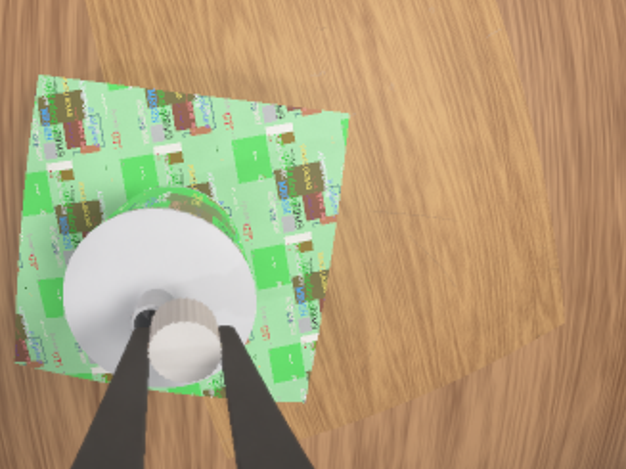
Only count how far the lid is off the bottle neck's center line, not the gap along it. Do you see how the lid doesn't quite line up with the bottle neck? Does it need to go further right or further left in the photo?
It needs to go further left.
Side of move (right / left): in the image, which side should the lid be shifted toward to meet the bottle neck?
Left
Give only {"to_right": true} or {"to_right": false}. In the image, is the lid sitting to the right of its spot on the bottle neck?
{"to_right": true}
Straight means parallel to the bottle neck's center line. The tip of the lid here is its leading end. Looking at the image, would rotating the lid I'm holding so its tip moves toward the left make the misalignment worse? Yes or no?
Yes
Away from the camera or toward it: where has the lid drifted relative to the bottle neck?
Toward it
